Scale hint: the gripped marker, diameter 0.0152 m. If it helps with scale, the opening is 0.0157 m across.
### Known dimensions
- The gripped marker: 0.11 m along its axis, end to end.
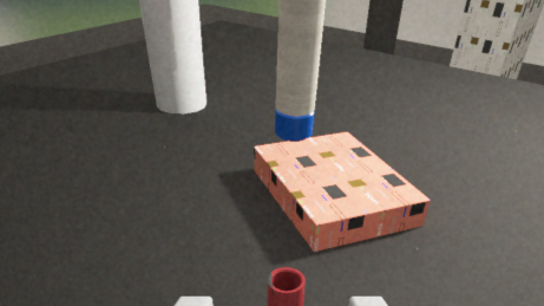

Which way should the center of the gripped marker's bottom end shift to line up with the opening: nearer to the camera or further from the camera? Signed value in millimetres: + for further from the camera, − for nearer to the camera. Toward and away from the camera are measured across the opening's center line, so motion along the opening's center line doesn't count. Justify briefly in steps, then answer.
Lower end at [293, 133], opening at [286, 279]
Gap along the axis ≈ 79.0 mm
Pushed straight in, it lands at [287, 278]
Its miss has a component of 1.2 px further from the camera
Scale that way ≈ 1.25 px/mm
Offset = 1.2 / 1.25 = 1.0 mm
So: -1.0
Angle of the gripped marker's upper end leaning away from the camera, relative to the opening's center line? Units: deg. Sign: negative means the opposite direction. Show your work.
If it were straight, the gripped marker would be seen about 67° from end-on
It's seen about 63° from end-on
Its upper end leans 67 - 63 = 4° nearer to the camera, so its lower end points further from the camera
So: -4
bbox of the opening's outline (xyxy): [271, 270, 300, 289]
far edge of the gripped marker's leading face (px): [293, 126]
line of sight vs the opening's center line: 48 degrees
